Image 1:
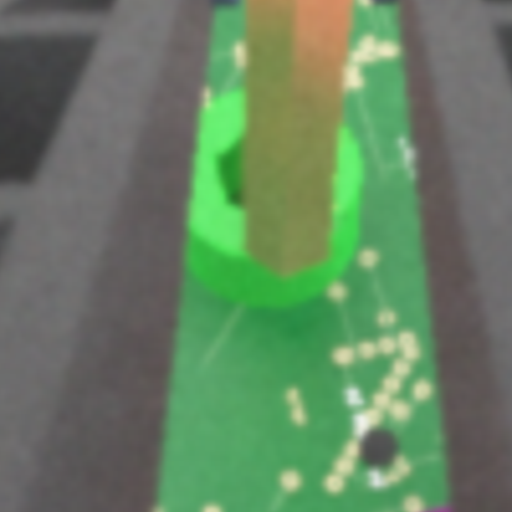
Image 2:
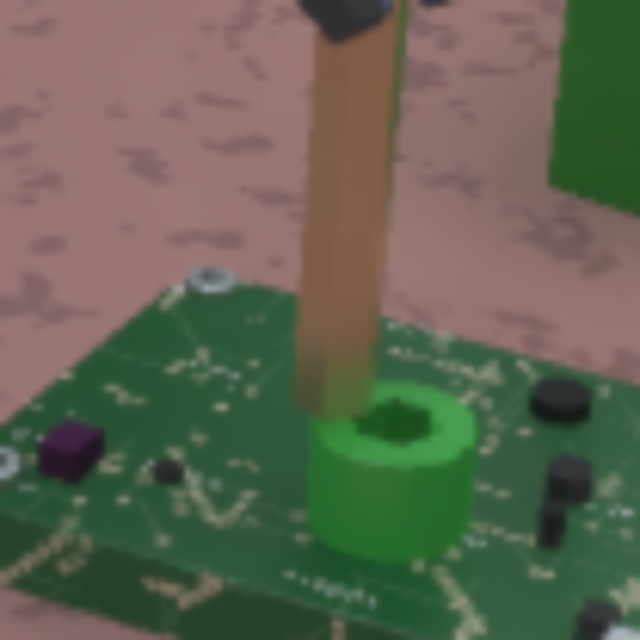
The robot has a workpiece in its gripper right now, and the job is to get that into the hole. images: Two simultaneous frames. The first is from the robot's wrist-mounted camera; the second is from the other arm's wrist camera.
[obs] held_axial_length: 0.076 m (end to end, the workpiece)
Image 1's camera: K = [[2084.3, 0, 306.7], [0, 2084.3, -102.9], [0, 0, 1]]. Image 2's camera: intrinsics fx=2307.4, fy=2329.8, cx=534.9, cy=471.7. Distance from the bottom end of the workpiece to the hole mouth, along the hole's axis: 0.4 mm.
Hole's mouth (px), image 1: (265, 169)
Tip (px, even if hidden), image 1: (287, 234)
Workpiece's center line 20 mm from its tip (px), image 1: (293, 129)
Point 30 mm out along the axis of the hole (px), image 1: (257, 12)
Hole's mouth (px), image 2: (395, 420)
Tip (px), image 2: (333, 402)
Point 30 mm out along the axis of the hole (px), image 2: (414, 165)
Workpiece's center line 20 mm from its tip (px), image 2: (345, 241)
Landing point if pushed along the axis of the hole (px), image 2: (333, 405)
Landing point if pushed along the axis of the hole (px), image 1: (288, 236)
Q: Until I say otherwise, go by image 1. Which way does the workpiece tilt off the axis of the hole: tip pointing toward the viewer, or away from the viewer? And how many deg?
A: 3° toward
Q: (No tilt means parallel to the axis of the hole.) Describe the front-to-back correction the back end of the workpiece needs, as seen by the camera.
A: Leaning toward the camera
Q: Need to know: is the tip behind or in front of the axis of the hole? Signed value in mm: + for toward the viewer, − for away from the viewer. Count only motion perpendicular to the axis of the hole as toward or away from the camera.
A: 7
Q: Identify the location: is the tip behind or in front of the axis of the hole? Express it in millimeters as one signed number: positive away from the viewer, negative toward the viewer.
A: -7
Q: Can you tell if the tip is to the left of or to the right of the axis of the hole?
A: Right
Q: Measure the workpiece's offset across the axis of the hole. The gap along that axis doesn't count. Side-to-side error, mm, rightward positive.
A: 2 mm
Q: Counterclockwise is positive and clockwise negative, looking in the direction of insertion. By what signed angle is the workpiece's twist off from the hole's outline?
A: -20°
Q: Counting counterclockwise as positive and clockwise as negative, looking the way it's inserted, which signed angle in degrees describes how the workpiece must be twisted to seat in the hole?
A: 20°
